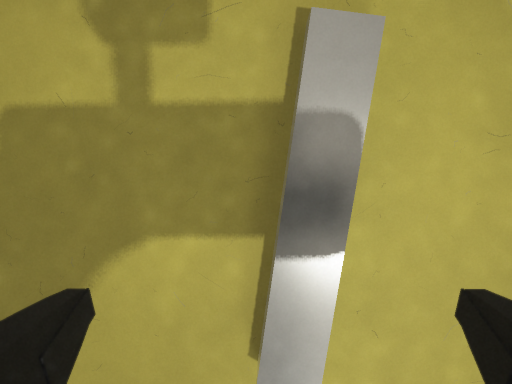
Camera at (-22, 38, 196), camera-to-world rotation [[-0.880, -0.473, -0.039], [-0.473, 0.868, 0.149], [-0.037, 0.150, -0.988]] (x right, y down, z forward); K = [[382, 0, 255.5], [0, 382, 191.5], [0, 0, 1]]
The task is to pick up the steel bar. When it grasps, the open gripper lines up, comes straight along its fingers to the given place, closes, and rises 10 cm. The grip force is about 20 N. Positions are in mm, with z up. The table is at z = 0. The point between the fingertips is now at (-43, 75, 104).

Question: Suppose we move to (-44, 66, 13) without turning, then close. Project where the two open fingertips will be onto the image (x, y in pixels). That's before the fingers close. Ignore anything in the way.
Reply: (186, 205) and (378, 204)

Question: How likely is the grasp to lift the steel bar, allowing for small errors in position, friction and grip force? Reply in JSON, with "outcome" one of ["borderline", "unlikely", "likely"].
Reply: {"outcome": "likely"}

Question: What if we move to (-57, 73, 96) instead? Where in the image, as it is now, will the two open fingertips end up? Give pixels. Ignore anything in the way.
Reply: (152, 304) and (489, 305)

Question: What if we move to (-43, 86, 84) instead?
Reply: (107, 302) and (406, 303)
